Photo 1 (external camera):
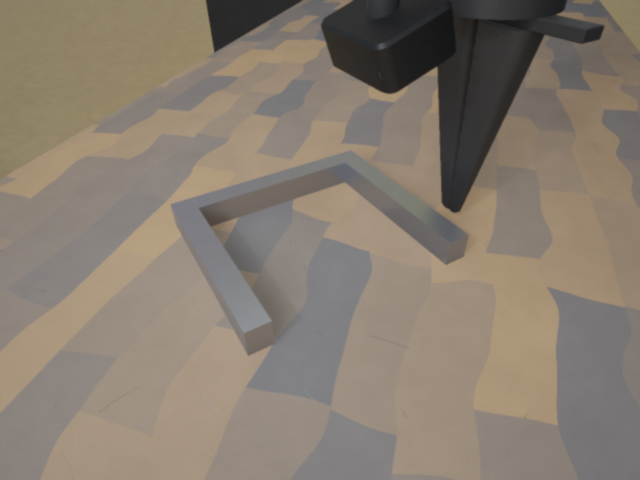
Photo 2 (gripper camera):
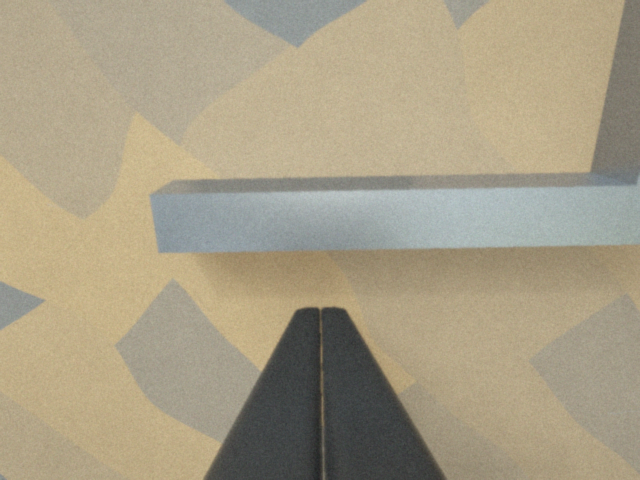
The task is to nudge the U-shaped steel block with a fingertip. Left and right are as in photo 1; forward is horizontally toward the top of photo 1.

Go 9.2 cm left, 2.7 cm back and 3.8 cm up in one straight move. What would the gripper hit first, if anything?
The U-shaped steel block
